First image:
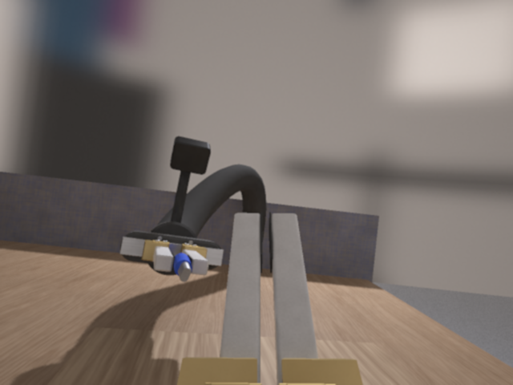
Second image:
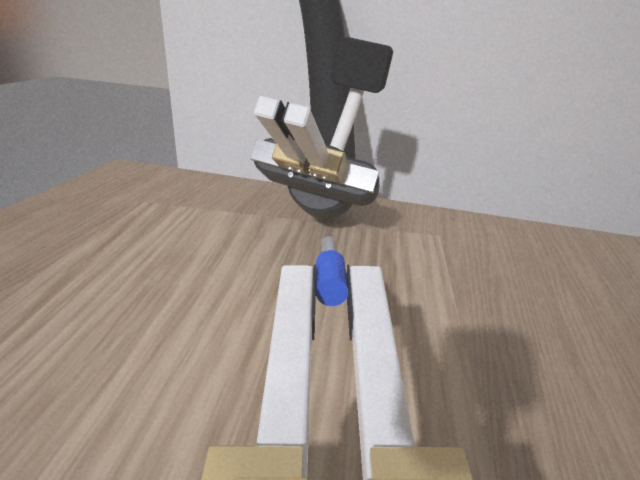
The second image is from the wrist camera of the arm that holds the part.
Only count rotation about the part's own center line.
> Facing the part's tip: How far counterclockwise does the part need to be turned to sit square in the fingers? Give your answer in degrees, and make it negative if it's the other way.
+15

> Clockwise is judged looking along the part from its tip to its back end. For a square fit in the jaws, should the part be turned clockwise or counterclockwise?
Counterclockwise

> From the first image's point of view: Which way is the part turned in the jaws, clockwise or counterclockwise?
Clockwise

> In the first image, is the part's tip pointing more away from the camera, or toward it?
Toward
